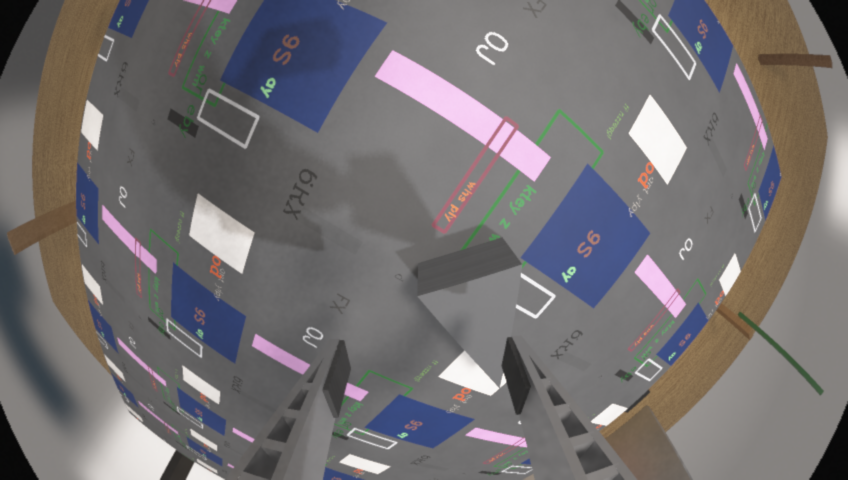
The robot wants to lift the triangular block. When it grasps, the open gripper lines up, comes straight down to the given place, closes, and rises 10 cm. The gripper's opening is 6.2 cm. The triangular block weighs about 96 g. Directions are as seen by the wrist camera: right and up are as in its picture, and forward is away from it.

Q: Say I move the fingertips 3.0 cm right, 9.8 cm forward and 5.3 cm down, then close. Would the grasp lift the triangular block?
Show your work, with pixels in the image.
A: Open fingertips: (424, 368) and (502, 363)
Their height above the table: 1.2 cm
Way in: clear.
The fingers overlap it by 2.9 cm from their tips.
Width at the pads: 0.2 cm
Once gripped, the pads press on it about 15° from head-on.
Weight: about 96 g
Center of mass: (477, 306), 6.0 cm horizontally from the middle of where it's gripped
The pads can hold that.
Answer: Yes.

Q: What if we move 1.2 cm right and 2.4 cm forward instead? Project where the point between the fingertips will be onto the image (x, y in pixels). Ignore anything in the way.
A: (451, 335)

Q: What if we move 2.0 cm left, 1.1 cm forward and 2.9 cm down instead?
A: (382, 400)

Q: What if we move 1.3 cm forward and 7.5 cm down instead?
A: (425, 466)

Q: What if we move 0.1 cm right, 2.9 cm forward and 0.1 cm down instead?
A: (427, 333)

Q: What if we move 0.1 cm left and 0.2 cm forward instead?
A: (422, 354)

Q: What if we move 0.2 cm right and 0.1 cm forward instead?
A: (430, 354)
